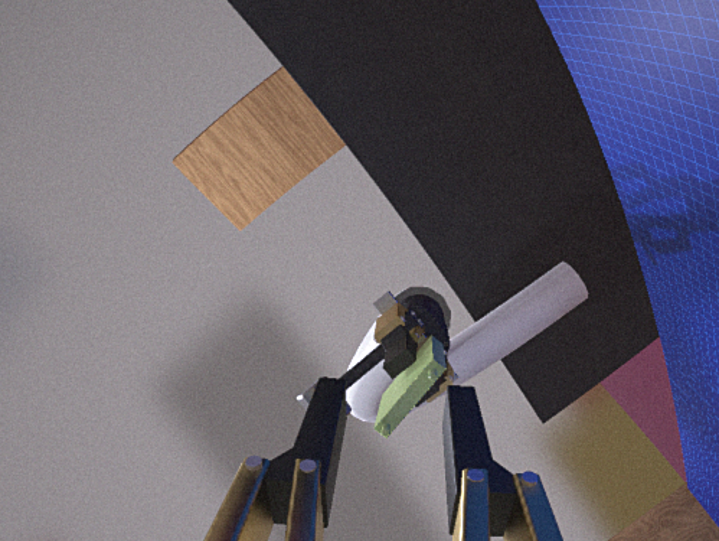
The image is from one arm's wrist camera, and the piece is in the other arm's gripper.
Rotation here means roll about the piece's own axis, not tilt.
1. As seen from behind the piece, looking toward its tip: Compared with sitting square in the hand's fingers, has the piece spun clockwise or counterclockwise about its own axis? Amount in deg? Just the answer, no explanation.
13° clockwise

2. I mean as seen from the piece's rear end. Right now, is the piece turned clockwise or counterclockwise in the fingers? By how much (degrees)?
13° clockwise

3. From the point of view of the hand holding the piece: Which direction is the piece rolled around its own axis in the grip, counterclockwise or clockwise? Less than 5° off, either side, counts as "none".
clockwise

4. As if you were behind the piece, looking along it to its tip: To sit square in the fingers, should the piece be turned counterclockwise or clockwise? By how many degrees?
13° counterclockwise
